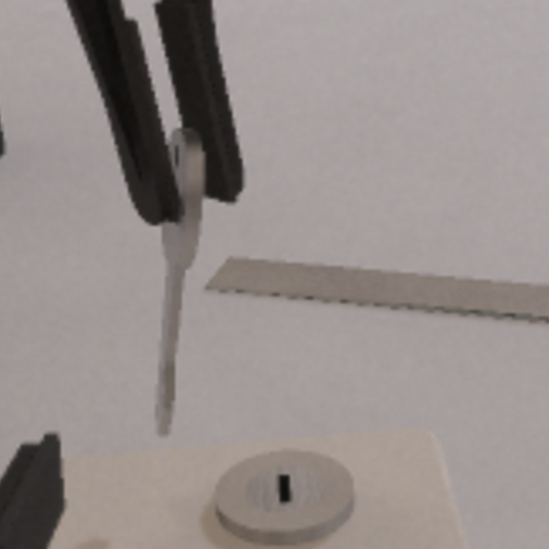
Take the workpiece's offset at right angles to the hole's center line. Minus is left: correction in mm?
21 mm

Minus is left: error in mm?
-21 mm

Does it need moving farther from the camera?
No.

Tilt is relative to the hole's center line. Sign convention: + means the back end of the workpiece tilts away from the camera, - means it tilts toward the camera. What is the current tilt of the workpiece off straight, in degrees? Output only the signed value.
+13

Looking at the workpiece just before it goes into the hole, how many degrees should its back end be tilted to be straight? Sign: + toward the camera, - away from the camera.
+13°

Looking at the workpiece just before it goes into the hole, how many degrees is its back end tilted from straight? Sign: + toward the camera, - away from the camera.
-13°

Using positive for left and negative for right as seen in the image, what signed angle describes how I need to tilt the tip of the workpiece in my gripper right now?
-12°
